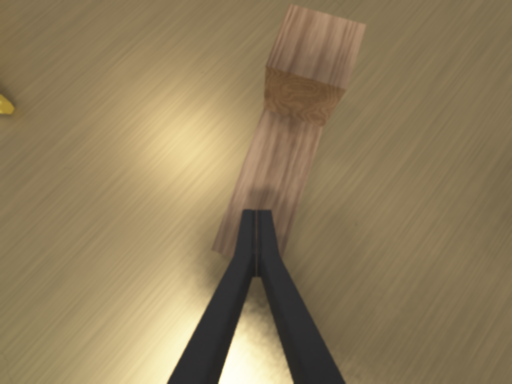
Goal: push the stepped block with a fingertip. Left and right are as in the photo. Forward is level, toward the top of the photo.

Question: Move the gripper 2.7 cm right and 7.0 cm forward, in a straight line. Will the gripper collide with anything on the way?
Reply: Yes
